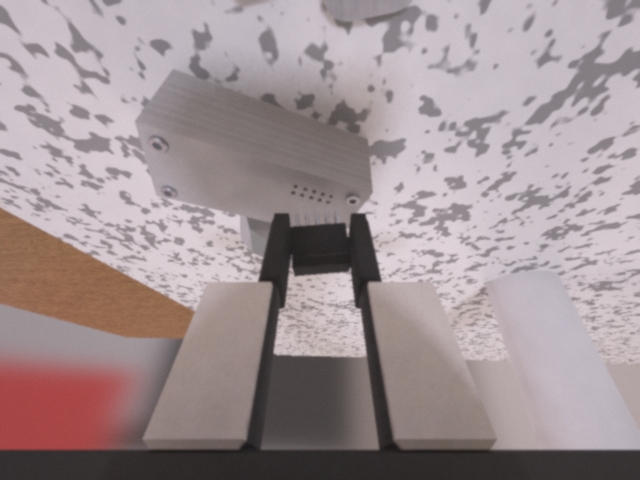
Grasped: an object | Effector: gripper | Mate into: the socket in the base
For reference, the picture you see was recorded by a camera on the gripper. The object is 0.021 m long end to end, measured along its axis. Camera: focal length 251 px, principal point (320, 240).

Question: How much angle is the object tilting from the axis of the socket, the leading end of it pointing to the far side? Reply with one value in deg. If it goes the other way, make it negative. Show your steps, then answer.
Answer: Leading end at (316, 215)
20 mm back along its center line: (321, 266)
If it were straight, that would be at (313, 264)
The difference has a component of 1.4 px to the far side
At about 1.39 px/mm, that's 1.4 / 1.39 = 1.0 mm
Its back end leans asin(1.0 / 20) = 3° that way, so its leading end points to the near side
Final answer: -3
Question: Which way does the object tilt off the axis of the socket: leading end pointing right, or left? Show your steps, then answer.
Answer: Leading end at (316, 215)
20 mm back along its center line: (321, 266)
If it were straight, that would be at (313, 264)
The difference has a component of 8.3 px right
At about 3.11 px/mm, that's 8.3 / 3.11 = 2.7 mm
Its back end leans asin(2.7 / 20) = 8° that way, so its leading end points left
Final answer: Left
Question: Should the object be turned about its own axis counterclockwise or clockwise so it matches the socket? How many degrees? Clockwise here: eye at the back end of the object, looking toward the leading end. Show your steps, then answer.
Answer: Across its leading end, its midline runs from (295, 216) to (337, 213)
Matched to the socket, that would run from (296, 212) to (335, 217)
So it's rolled about 20° counterclockwise
Final answer: 20° clockwise
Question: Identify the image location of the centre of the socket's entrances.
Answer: (312, 194)
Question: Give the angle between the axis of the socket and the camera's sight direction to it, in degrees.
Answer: 48
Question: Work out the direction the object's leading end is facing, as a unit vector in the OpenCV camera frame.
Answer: [-0.09, -0.87, 0.48]
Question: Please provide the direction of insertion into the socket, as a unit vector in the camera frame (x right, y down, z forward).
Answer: [0.04, -0.84, 0.53]
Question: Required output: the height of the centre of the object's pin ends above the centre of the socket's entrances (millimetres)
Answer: 8.5
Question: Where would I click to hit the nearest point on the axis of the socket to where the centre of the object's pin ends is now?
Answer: (311, 212)
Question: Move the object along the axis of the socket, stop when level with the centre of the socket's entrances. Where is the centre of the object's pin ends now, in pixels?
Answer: (317, 197)
